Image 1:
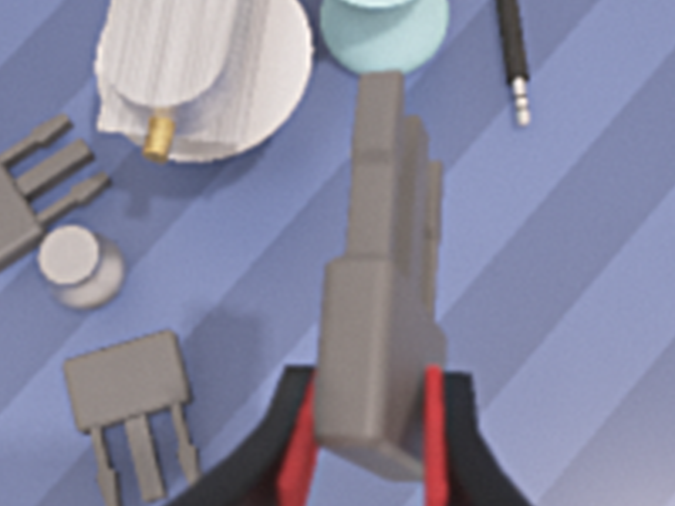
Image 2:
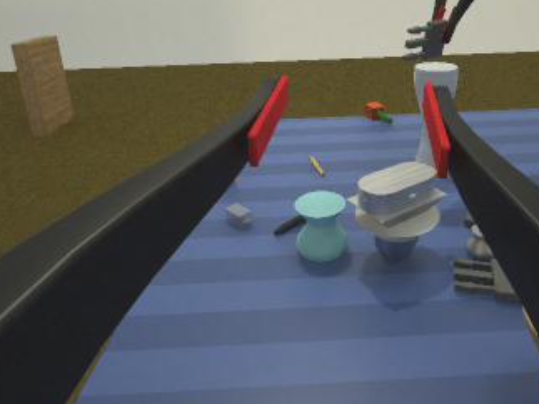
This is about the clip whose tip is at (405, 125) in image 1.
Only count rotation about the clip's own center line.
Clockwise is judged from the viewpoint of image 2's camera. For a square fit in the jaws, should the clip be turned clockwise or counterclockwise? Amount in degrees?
Counterclockwise, 14°
